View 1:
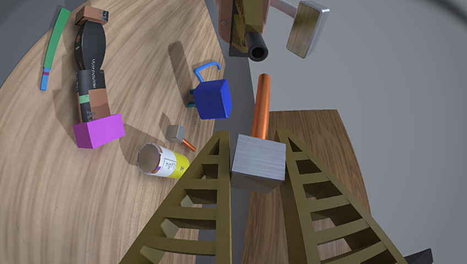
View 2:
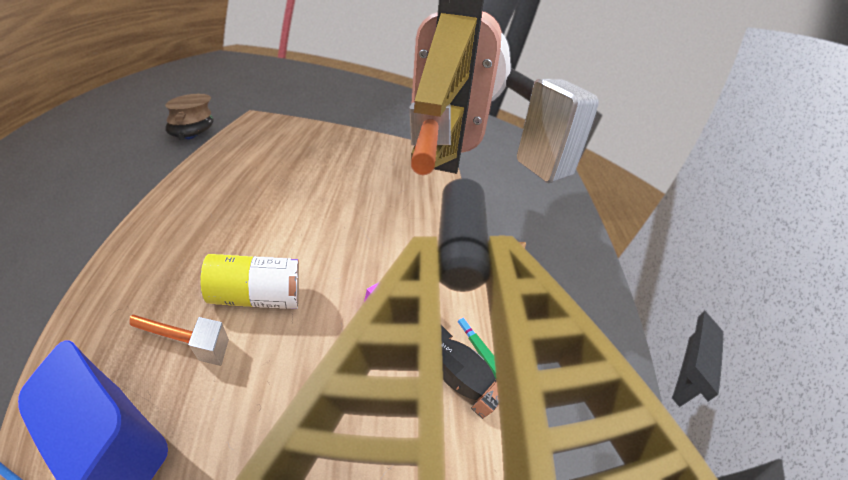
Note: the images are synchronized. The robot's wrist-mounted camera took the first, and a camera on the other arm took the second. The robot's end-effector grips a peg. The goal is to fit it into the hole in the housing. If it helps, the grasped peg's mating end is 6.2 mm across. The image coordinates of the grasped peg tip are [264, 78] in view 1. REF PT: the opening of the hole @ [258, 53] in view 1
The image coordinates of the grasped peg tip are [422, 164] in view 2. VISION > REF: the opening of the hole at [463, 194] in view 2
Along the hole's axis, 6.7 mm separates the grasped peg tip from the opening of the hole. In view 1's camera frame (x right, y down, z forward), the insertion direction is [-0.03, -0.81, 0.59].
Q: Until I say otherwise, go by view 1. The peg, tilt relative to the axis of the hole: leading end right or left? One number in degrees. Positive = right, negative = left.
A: 11

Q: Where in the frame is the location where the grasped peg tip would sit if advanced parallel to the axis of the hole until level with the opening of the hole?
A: [262, 71]

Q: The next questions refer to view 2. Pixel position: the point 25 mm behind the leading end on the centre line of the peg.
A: [427, 138]

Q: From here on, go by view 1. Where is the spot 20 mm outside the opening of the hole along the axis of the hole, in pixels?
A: [264, 75]

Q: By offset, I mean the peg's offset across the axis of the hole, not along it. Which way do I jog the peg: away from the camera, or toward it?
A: toward

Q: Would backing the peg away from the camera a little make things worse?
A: Yes

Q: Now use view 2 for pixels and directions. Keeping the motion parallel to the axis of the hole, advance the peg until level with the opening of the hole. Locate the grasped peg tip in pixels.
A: [420, 179]

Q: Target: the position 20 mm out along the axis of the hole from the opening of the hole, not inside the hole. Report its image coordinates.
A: [462, 154]

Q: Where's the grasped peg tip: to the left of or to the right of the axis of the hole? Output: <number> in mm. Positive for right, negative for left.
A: -10.8

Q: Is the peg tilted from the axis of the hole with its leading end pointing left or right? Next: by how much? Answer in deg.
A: 1° right

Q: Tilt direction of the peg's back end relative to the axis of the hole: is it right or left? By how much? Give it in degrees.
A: 1° left
